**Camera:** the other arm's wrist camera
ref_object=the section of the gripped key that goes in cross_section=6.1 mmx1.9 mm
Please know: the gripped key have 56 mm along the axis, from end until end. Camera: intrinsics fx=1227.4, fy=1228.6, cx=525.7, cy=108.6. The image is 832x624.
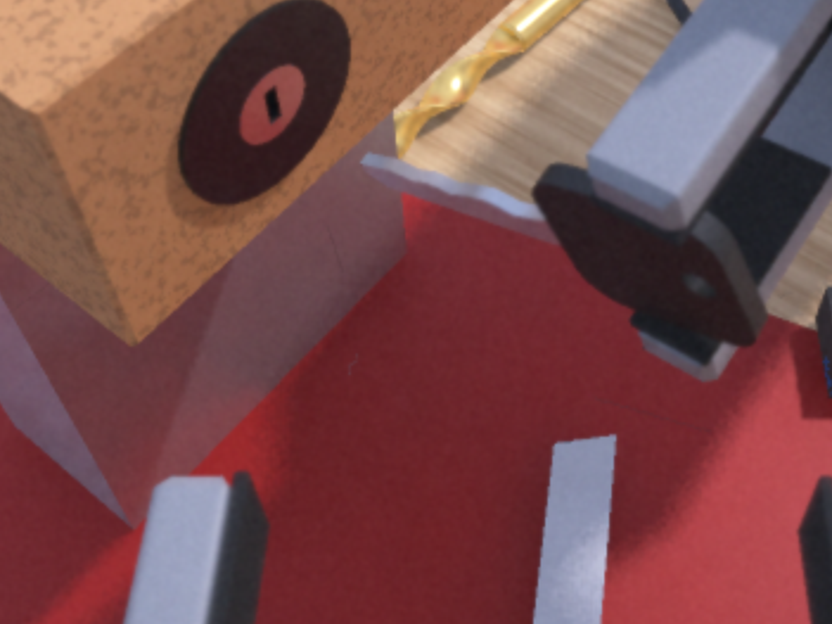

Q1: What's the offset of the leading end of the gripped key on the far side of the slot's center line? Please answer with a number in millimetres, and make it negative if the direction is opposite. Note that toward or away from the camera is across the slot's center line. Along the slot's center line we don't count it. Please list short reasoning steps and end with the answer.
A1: Tip at (366, 162), slot at (272, 105)
Gap along the axis ≈ 17.6 mm
Pushed straight in, it lands at (268, 99)
Its miss has a component of 6.4 px toward the camera
Scale that way ≈ 4.05 px/mm
Offset = 6.4 / 4.05 = 1.6 mm
=> -1.6
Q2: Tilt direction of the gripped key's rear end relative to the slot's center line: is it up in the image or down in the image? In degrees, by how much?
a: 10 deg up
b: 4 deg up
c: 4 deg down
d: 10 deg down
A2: a
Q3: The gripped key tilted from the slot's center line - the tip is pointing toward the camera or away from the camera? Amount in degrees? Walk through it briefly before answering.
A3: If it were straight, the gripped key would be seen about 63° from end-on
It's seen about 45° from end-on
Its rear end leans 63 - 45 = 18° toward the camera, so its tip points away from the camera
=> away, 18 deg
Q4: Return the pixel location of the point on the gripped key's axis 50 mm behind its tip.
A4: (694, 271)
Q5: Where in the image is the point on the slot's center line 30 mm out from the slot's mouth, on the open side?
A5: (444, 214)
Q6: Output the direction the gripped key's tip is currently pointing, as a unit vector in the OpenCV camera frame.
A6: [-0.76, -0.20, 0.62]
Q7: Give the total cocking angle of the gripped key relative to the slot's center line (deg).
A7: 21 deg
